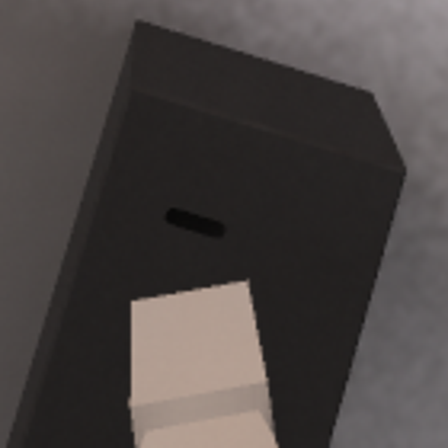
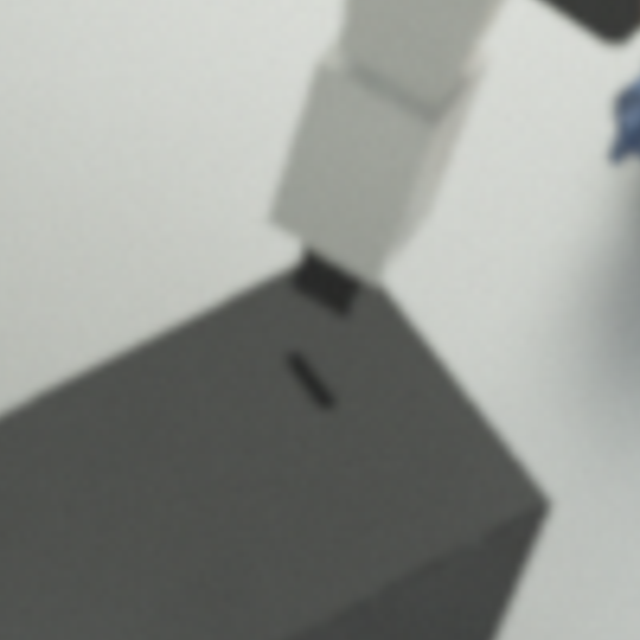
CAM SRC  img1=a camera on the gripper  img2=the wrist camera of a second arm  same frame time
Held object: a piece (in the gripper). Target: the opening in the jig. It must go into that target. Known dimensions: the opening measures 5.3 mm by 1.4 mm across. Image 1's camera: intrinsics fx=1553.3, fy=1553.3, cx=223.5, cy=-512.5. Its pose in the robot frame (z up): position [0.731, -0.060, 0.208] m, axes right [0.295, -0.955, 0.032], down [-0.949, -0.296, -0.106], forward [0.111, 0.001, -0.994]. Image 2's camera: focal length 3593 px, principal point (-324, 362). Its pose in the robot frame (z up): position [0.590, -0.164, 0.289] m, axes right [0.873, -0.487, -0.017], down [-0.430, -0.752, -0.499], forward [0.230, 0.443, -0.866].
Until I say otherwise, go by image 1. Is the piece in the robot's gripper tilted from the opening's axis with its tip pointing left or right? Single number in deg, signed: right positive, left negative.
-1.3

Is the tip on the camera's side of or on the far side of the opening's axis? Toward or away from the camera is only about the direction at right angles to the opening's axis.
Far side

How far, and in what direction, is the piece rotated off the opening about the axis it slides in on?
25.6 degrees counterclockwise

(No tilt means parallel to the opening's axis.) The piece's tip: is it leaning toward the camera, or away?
away

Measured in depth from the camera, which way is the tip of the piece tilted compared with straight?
Away from the camera
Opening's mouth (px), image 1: (195, 223)
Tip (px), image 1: (192, 293)
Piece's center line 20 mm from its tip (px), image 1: (202, 404)
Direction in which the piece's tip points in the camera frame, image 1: [-0.05, 0.16, 0.99]
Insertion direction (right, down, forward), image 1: [-0.03, 0.11, 0.99]
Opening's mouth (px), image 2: (310, 381)
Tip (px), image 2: (319, 299)
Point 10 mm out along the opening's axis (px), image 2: (330, 307)
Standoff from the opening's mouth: 12 mm
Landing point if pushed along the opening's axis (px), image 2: (296, 387)
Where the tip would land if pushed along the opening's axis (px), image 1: (190, 236)

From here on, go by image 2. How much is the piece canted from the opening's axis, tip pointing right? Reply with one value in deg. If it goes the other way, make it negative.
-2.4

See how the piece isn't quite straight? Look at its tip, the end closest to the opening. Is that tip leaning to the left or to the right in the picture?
Left
